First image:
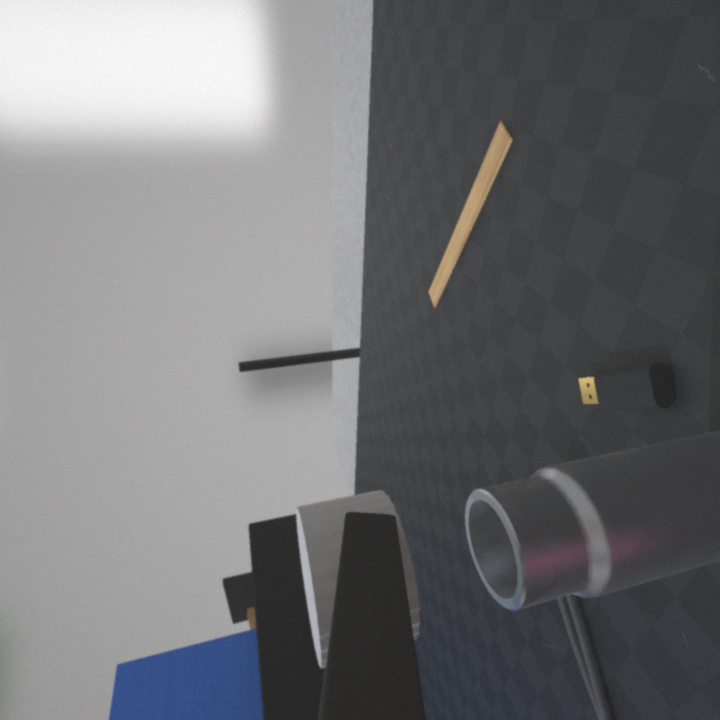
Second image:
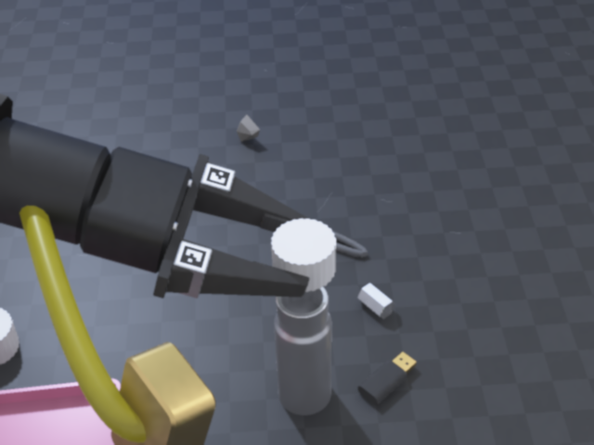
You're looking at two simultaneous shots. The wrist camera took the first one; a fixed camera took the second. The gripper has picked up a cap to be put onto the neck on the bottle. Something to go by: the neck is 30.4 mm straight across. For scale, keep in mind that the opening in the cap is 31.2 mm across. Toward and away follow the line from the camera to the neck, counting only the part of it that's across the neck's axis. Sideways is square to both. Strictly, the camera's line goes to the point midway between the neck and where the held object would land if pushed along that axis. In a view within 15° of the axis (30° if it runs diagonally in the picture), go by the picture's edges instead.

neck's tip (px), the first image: x=490, y=547
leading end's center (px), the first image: x=393, y=561
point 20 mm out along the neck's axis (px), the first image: x=420, y=564
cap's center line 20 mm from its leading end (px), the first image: x=315, y=580
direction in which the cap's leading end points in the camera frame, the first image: [0.96, -0.12, 0.24]
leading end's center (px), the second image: x=304, y=268
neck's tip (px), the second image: x=302, y=297
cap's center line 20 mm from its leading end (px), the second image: x=303, y=243
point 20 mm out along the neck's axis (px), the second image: x=301, y=274
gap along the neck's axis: 26.9 mm
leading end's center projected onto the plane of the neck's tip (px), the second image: x=304, y=299
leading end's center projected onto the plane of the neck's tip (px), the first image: x=489, y=538
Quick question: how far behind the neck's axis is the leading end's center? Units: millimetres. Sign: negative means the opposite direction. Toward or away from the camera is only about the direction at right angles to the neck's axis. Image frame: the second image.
-1.8
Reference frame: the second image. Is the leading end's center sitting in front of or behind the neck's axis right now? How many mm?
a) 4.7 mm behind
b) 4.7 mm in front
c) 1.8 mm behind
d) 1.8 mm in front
d
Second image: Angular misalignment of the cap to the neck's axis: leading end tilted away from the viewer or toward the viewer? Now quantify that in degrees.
0 deg
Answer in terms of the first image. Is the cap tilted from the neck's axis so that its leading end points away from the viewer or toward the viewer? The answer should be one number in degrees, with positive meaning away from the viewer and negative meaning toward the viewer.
0
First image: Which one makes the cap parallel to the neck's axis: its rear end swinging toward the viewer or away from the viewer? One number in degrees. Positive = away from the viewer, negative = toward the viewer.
0
